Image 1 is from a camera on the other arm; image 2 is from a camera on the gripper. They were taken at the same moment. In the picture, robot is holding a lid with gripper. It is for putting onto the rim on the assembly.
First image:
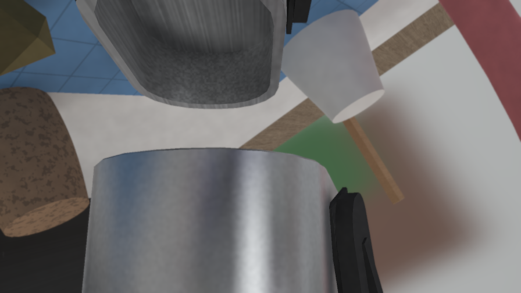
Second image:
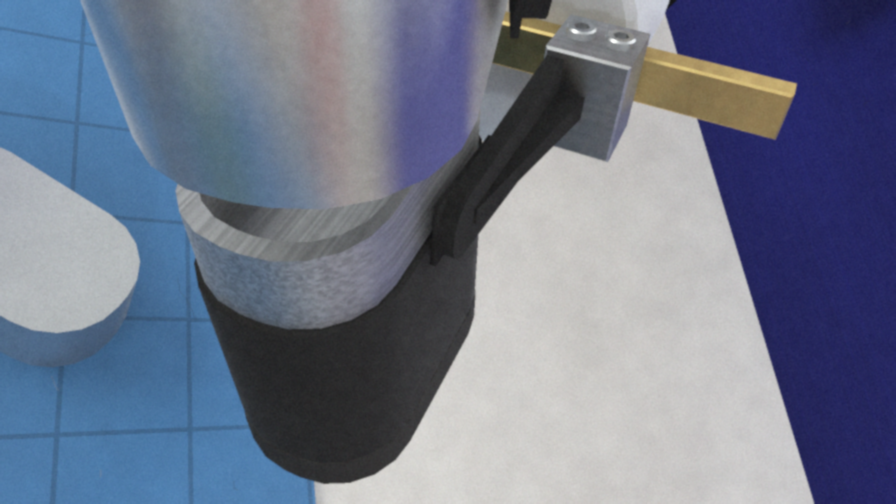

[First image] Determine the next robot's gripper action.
Roll the lid 14.1° clockwise, as seen from its tail end. Move the lid 8 mm left and 7 mm to the near side. Then guide it straight on.
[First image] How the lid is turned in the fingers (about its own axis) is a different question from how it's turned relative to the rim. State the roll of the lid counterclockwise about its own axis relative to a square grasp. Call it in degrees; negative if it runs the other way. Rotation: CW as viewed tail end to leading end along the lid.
-10.9
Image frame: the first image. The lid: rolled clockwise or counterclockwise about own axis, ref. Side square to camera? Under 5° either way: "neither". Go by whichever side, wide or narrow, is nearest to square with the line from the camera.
counterclockwise
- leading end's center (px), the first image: (237, 185)
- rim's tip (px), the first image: (197, 59)
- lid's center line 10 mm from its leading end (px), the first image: (236, 237)
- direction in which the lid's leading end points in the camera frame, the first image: [0.00, -0.97, 0.24]
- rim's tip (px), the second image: (341, 124)
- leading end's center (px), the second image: (344, 29)
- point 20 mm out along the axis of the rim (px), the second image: (327, 5)
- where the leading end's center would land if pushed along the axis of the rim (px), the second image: (358, 170)
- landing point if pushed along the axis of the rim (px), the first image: (239, 76)
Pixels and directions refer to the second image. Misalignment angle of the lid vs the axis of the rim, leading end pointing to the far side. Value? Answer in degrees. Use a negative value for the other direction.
0.0
